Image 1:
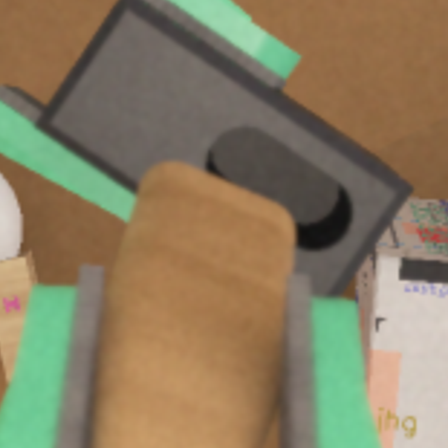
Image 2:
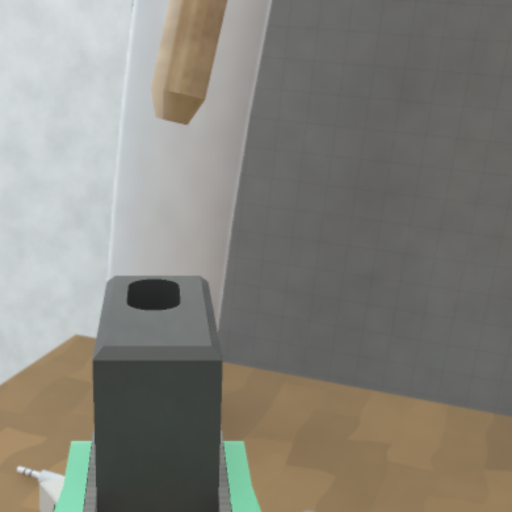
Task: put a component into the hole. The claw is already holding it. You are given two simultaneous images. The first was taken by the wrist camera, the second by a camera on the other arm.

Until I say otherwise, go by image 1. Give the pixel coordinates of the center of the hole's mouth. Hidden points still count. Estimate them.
[279, 189]
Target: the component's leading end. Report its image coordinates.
[219, 199]
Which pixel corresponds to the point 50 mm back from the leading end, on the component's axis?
[181, 408]
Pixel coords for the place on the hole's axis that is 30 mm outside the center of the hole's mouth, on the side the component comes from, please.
[284, 211]
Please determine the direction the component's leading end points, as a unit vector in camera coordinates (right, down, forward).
[0.05, -0.28, 0.96]
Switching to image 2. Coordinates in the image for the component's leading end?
[171, 121]
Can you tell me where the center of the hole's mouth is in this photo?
[153, 293]
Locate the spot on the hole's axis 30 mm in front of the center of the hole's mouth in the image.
[153, 109]
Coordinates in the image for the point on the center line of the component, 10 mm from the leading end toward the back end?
[186, 52]
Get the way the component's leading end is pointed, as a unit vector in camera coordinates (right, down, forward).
[-0.22, 0.93, 0.30]
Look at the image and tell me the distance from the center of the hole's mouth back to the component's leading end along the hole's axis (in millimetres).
28.9 mm
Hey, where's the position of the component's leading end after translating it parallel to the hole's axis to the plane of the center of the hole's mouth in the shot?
[170, 304]
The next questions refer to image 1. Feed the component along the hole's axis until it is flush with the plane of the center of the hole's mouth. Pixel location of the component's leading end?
[223, 179]
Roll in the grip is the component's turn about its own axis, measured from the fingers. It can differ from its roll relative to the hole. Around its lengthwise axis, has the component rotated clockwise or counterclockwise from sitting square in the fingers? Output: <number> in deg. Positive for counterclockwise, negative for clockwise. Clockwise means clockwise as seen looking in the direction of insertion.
-21
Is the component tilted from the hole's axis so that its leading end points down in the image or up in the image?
up
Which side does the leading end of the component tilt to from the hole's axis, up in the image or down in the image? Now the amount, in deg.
up, 13 degrees
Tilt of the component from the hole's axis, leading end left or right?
right
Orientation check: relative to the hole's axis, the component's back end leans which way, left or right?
left
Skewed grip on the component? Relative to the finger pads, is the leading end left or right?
right
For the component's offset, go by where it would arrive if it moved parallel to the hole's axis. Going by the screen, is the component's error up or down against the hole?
The error is up on the screen.
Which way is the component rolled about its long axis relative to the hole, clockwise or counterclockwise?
counterclockwise
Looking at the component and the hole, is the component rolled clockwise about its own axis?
no
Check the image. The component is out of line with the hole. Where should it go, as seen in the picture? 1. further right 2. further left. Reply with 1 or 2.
1
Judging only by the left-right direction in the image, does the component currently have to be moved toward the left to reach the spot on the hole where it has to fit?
No
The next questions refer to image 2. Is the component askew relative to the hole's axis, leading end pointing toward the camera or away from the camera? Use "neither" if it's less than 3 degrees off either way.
toward
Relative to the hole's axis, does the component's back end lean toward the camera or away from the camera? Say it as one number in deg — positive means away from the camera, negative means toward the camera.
6
